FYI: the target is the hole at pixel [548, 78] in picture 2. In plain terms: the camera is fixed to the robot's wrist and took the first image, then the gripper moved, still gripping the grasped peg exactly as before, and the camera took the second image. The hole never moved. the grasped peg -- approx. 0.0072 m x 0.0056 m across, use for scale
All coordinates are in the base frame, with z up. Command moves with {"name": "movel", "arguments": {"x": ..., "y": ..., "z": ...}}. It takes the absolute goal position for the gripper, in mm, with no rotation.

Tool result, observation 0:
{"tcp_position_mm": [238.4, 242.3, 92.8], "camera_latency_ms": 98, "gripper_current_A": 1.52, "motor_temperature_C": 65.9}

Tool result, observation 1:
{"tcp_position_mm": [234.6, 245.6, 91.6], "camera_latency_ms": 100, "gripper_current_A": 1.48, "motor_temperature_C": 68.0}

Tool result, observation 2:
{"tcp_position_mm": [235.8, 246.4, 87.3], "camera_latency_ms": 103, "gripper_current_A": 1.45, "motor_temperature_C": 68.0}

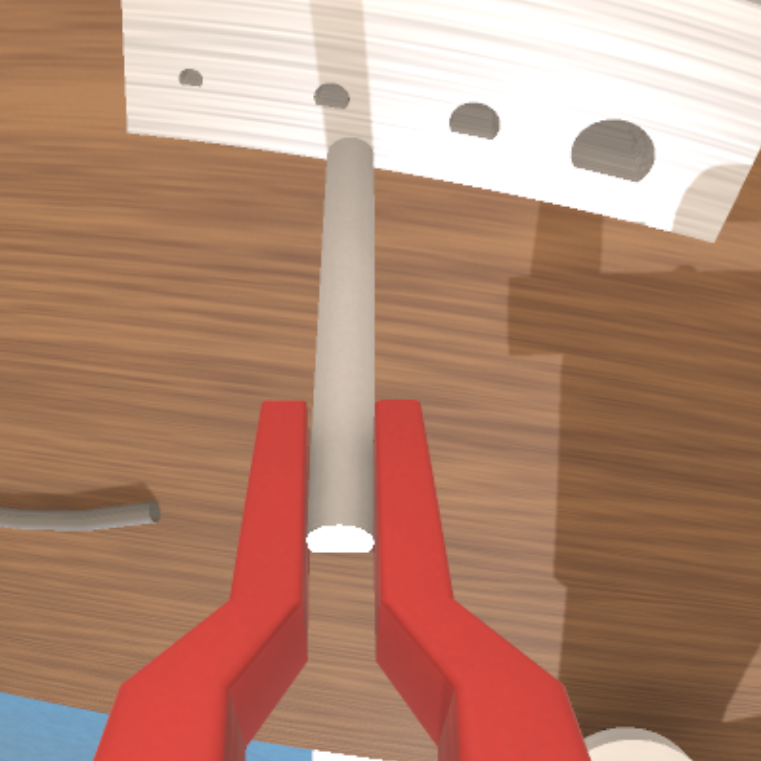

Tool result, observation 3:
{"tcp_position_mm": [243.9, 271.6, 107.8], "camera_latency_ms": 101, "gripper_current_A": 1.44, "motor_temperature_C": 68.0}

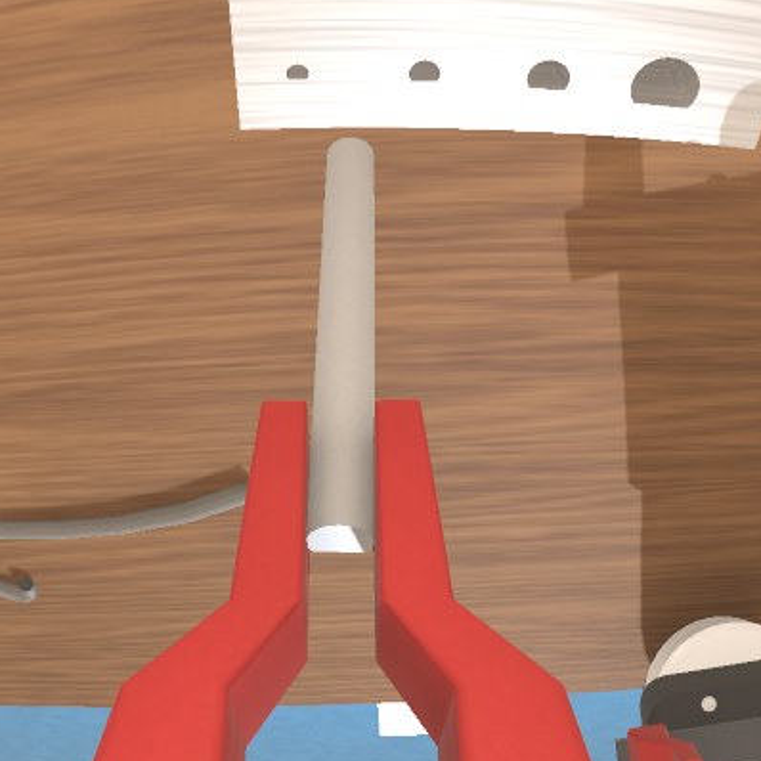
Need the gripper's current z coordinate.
107.8 mm
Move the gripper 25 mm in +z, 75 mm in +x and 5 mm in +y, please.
{"name": "movel", "arguments": {"x": 318.9, "y": 276.6, "z": 132.8}}
